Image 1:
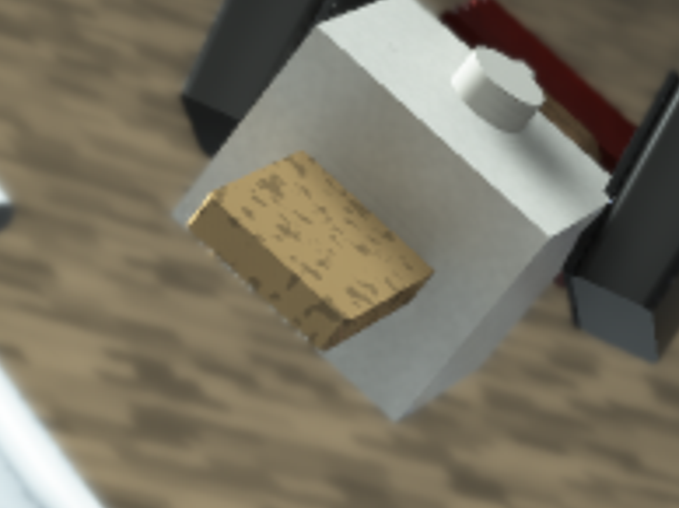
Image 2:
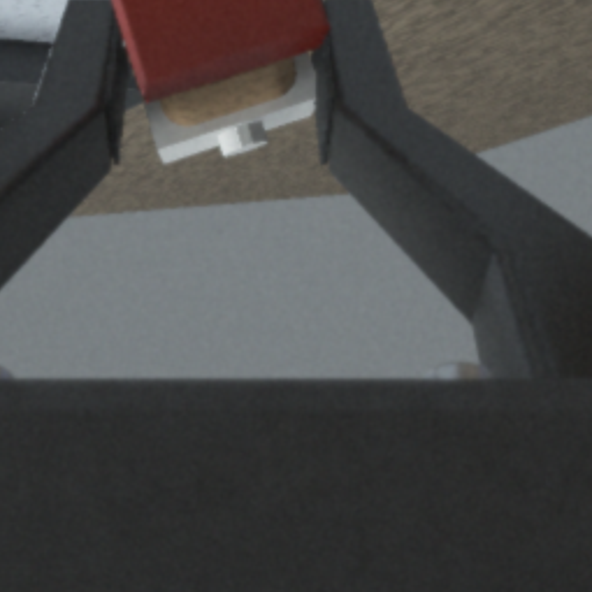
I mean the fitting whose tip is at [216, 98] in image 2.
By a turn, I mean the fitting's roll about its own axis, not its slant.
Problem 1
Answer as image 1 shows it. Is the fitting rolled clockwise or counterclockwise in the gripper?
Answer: clockwise
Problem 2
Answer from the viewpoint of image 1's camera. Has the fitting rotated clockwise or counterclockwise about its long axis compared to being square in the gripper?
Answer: clockwise
